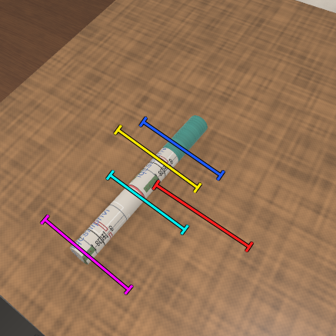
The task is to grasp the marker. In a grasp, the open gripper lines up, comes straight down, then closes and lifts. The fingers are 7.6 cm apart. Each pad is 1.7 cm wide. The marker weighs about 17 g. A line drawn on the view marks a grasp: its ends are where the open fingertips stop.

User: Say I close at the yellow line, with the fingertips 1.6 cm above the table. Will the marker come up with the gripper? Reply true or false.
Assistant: false
